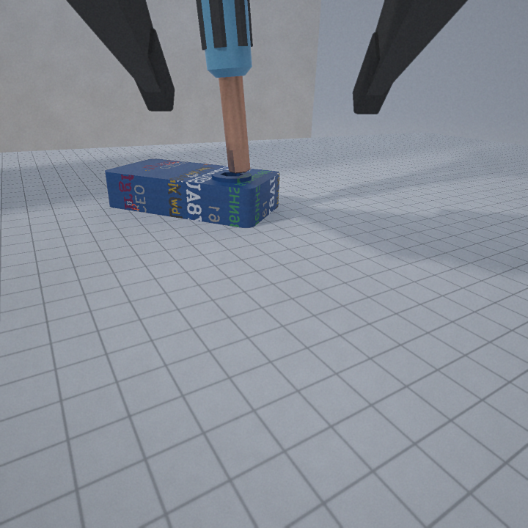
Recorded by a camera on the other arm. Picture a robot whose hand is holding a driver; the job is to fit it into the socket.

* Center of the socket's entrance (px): (231, 174)
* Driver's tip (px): (239, 171)
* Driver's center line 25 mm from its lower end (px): (233, 111)
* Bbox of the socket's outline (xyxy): [220, 172, 242, 176]
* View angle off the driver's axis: 77°
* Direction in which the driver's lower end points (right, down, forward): [0.07, 0.90, 0.43]
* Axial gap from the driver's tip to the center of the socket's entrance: 2.1 mm
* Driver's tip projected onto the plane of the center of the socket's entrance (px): (239, 175)
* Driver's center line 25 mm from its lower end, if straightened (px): (239, 110)
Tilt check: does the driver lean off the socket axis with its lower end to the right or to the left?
Right
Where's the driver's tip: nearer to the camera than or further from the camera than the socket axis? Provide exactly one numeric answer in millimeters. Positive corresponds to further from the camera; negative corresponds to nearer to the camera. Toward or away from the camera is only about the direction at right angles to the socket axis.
-3.0
